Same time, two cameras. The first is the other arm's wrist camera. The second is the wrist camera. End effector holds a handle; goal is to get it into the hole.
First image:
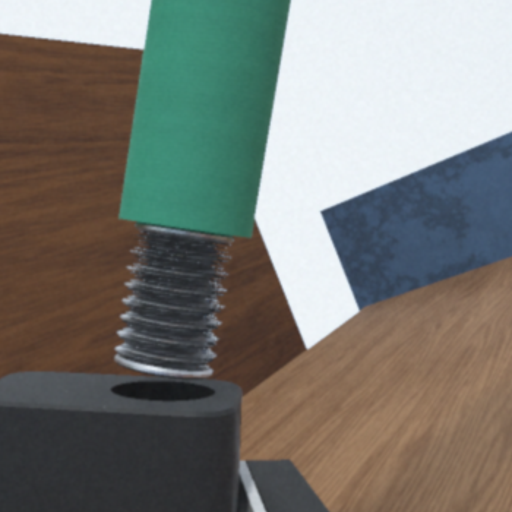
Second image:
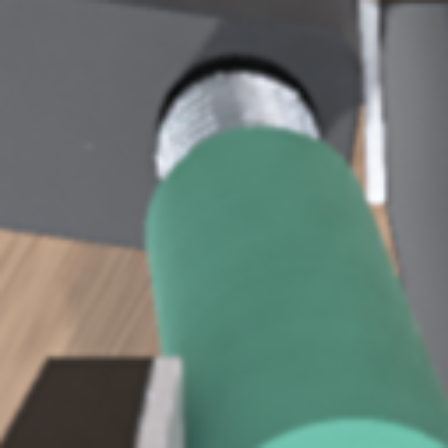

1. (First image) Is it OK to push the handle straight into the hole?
No. Swing the handle's tail end 8° left, pivoting on its tip. Then guide it straight in.
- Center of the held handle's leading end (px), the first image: (162, 368)
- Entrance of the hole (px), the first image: (162, 390)
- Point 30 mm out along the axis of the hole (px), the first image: (166, 197)
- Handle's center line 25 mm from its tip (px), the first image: (187, 209)
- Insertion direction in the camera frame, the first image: [-0.01, 0.99, 0.14]
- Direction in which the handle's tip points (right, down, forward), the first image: [-0.14, 0.98, 0.14]
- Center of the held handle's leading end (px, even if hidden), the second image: (236, 144)
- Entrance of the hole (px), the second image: (238, 130)
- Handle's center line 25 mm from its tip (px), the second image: (262, 243)
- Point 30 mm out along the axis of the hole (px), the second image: (225, 251)
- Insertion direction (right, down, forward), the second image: [0.01, -0.35, 0.94]
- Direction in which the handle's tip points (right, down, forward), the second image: [-0.13, -0.34, 0.93]
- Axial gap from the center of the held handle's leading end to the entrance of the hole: 3.4 mm
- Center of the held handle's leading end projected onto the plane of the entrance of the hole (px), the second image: (237, 131)
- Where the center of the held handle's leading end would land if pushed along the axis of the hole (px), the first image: (162, 390)
